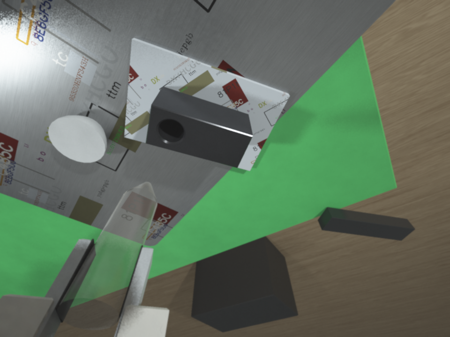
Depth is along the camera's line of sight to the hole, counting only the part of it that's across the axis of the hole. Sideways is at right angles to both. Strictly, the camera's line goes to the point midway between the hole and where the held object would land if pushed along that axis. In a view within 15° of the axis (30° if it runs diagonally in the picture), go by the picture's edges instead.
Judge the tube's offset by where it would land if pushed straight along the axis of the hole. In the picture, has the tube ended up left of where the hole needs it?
Yes
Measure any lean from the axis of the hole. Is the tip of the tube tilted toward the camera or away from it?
away
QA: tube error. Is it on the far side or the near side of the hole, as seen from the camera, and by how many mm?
Far side, 10.0 mm
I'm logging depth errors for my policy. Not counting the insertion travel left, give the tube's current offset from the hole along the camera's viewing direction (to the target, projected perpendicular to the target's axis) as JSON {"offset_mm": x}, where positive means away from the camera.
{"offset_mm": 10.0}
